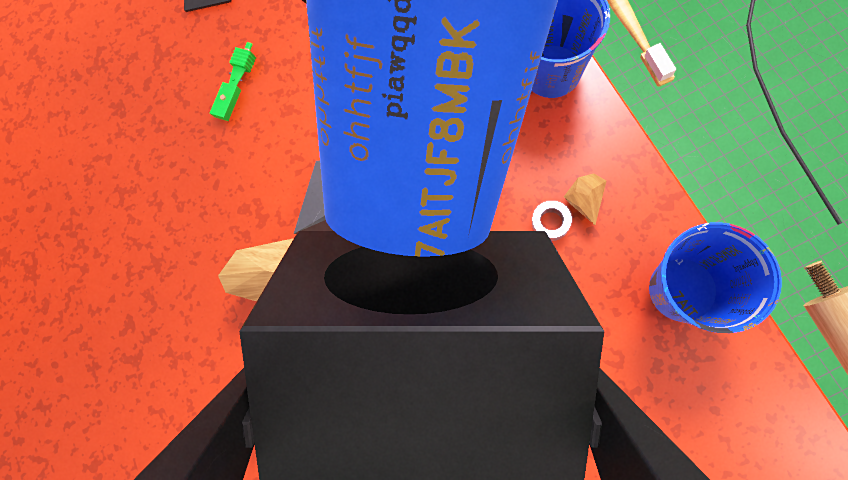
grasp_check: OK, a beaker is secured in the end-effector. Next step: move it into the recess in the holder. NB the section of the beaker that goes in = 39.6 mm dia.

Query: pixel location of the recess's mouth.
[411, 271]
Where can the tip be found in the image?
[408, 217]
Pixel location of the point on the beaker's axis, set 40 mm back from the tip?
[425, 44]
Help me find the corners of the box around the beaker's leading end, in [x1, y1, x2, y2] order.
[325, 188, 489, 256]
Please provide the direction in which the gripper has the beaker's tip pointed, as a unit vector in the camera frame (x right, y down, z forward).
[-0.10, 0.90, 0.42]
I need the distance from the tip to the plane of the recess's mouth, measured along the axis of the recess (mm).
14.4 mm
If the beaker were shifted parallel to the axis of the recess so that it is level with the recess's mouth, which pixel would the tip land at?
[408, 272]
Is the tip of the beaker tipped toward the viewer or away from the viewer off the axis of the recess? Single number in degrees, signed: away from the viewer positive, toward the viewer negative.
4
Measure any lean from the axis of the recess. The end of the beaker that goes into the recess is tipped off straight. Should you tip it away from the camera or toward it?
toward
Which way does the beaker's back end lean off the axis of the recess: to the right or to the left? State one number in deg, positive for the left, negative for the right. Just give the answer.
-6
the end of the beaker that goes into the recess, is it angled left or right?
left
